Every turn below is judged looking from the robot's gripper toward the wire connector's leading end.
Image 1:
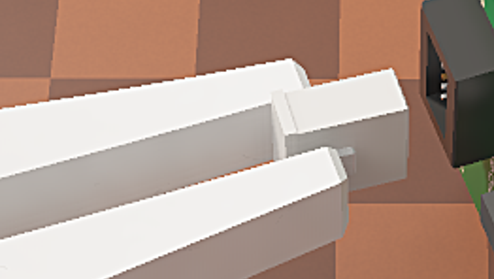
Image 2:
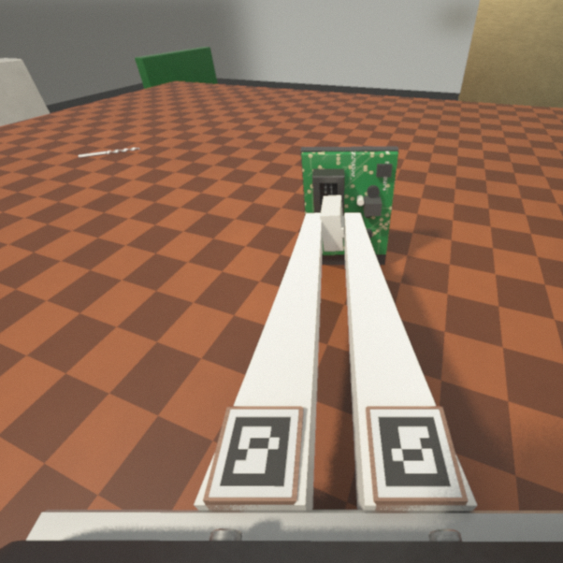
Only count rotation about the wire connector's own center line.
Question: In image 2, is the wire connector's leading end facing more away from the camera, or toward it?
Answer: away

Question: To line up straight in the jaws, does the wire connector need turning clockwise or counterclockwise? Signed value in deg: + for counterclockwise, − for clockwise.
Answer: -5.0
